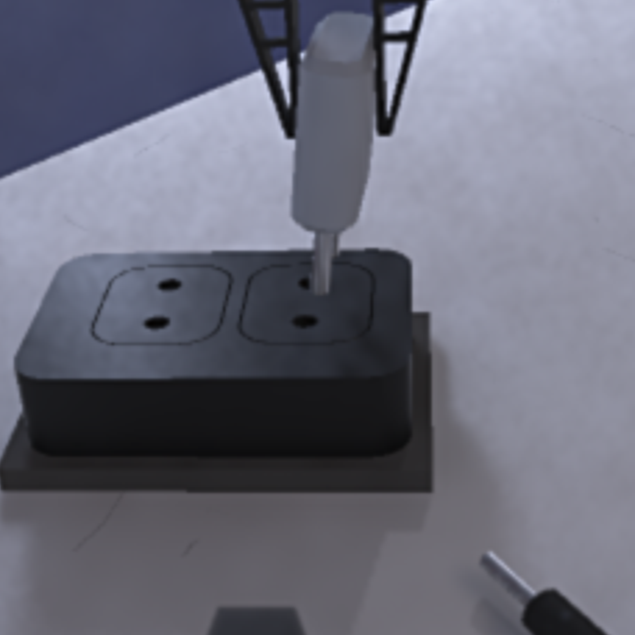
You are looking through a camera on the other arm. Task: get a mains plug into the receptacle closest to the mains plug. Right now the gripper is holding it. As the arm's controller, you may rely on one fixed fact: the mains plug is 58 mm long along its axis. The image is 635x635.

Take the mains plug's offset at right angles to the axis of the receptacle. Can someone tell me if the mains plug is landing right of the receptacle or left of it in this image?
It's landing right of it.

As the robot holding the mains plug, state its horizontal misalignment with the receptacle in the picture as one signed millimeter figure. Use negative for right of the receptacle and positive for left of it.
-4.4 mm

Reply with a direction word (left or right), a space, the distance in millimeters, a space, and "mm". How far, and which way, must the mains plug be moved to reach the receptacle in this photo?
left 4.4 mm

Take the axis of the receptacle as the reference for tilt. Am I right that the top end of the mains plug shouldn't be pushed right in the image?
Yes

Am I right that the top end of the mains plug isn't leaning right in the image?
No

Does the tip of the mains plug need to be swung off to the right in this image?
Yes.

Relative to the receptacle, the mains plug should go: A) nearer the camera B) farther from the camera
B

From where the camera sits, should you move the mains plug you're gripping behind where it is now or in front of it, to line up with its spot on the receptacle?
Behind

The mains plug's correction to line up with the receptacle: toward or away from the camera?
Away
